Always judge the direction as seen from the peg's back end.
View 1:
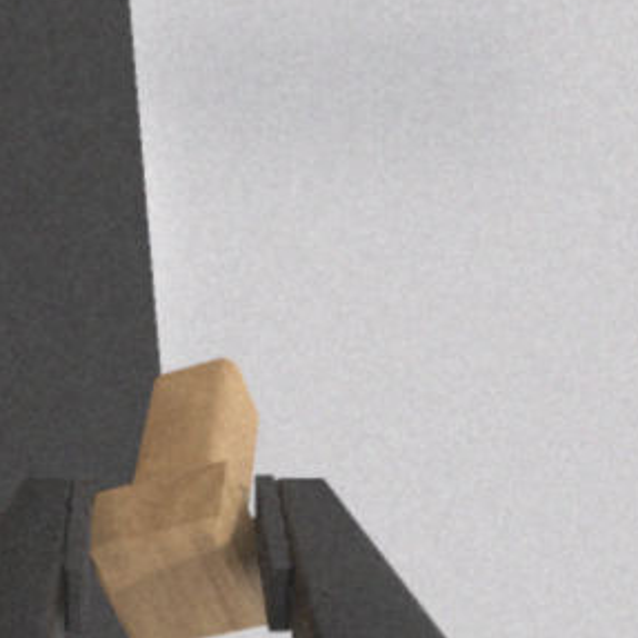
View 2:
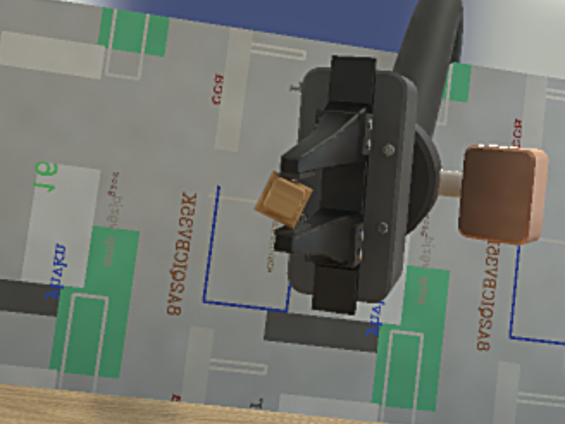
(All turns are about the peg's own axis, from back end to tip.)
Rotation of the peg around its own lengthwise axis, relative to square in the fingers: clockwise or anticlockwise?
Anticlockwise

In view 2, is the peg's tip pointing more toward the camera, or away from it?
Toward
